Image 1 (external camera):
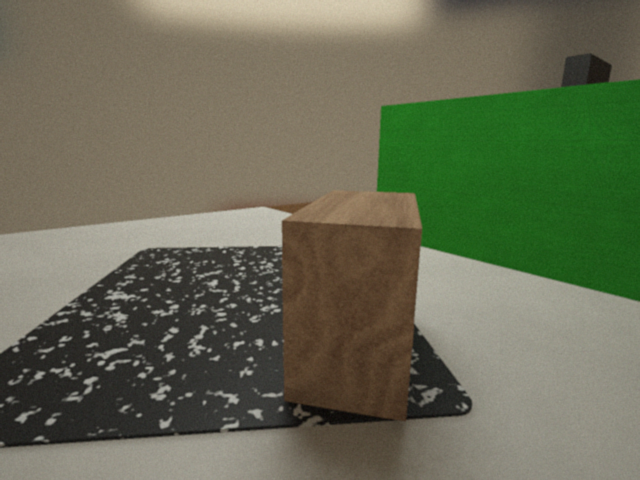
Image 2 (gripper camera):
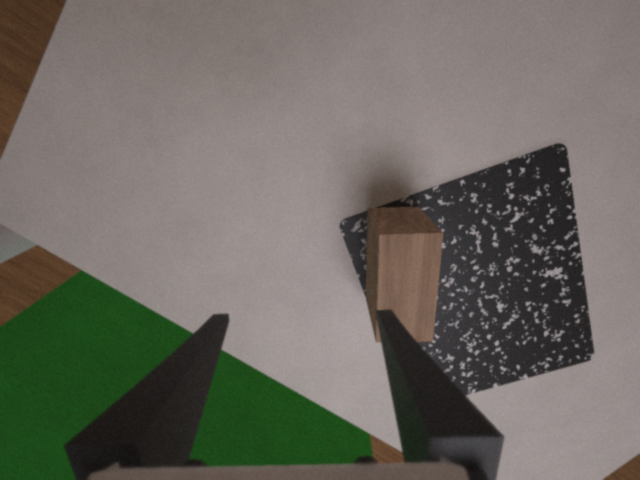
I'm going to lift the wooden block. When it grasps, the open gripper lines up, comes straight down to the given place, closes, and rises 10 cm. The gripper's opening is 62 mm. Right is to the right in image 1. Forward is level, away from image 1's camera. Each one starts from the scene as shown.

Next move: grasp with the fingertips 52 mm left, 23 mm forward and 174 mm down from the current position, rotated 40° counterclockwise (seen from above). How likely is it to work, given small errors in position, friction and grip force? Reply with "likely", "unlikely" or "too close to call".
unlikely

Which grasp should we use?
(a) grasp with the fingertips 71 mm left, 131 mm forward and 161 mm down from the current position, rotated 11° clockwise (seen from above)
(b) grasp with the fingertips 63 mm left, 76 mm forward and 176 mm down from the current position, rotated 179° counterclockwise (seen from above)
(b)

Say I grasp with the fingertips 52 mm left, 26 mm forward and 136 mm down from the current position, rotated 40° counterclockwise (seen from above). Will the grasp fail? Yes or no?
Yes

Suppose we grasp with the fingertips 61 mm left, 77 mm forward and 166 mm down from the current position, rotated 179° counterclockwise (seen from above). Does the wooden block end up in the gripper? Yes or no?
Yes

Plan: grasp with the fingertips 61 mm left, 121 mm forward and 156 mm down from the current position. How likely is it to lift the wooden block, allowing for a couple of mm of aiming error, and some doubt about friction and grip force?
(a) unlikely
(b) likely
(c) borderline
a

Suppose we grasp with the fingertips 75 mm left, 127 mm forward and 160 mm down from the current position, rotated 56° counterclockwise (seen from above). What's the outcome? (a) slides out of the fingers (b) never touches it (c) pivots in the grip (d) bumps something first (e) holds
a

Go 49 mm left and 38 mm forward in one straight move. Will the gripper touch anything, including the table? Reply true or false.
false

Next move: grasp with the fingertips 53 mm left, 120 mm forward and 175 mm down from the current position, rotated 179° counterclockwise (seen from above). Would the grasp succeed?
Yes

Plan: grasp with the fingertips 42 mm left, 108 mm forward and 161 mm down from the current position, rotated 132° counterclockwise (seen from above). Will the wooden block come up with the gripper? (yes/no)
no

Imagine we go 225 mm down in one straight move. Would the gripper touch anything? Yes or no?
Yes
